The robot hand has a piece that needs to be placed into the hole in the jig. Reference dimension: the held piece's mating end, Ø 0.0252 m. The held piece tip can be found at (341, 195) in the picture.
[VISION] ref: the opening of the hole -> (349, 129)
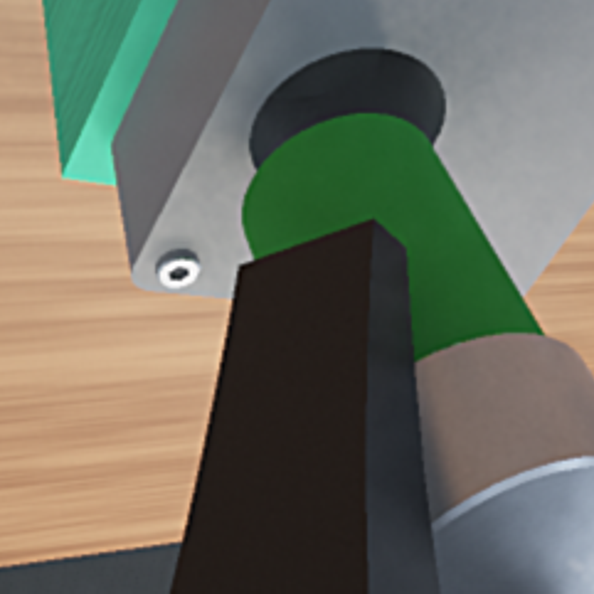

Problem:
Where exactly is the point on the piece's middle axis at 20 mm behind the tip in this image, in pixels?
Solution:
(400, 319)
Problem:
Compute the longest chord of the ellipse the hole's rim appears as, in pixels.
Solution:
204
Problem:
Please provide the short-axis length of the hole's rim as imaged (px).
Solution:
143
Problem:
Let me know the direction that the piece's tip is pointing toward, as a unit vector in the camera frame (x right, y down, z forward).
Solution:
[-0.33, -0.54, 0.77]
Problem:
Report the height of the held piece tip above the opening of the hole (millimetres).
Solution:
8.2
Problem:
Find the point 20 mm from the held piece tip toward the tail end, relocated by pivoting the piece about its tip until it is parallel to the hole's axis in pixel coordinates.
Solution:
(390, 325)
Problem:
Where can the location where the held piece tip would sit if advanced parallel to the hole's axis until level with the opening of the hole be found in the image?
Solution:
(324, 149)
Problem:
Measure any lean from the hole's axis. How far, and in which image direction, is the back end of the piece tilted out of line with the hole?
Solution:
4° to the right
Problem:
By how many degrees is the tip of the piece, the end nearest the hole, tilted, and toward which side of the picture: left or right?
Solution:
4° to the left
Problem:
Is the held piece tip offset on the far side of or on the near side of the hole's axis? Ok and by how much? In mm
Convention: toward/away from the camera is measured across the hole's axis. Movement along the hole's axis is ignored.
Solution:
1.8 mm to the far side
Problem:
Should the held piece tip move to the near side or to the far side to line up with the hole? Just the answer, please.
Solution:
near side
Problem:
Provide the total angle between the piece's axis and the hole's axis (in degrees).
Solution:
4
